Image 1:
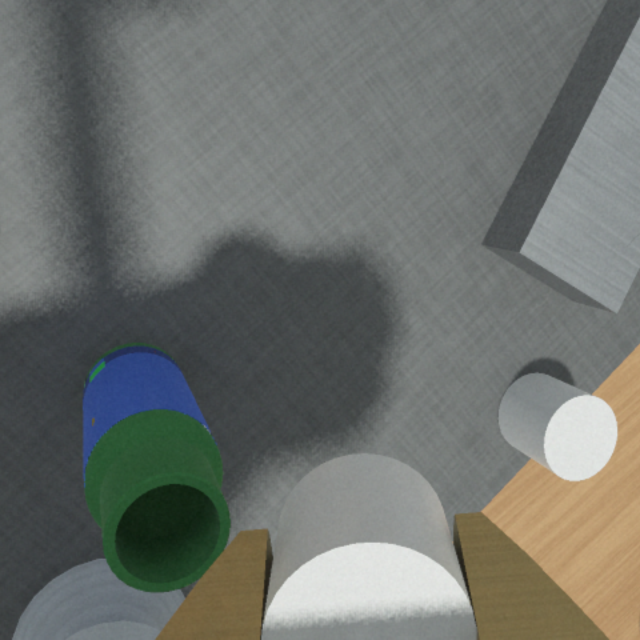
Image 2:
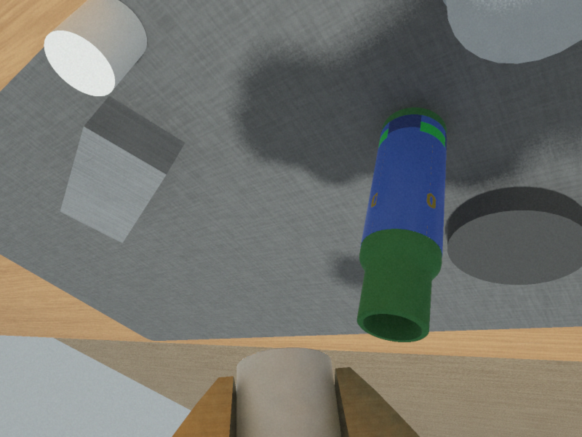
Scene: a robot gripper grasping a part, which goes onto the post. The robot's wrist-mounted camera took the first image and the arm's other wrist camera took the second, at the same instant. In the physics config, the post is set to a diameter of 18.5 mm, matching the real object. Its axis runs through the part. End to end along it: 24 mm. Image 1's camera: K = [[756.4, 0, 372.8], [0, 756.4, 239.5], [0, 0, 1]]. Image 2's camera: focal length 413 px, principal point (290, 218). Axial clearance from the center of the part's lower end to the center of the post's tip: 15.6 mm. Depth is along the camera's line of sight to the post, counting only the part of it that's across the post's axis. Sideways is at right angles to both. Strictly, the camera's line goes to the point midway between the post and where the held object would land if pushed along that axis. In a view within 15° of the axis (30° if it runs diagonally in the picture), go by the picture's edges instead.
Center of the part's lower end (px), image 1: (362, 533)
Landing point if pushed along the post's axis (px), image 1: (328, 489)
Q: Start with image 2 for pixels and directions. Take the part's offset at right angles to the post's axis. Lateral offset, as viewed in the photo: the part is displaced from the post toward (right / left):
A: Left
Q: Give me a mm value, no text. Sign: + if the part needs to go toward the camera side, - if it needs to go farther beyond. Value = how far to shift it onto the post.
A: 0.9
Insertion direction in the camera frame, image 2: [0.25, -0.77, 0.58]
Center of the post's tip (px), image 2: (391, 327)
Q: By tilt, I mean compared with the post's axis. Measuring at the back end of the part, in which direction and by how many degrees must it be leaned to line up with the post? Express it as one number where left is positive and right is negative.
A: +18°
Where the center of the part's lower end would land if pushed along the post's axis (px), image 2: (298, 308)
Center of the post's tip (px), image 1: (168, 533)
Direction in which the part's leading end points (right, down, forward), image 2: [-0.07, -0.79, 0.61]
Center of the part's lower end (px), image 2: (284, 364)
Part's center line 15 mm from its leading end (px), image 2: (288, 430)
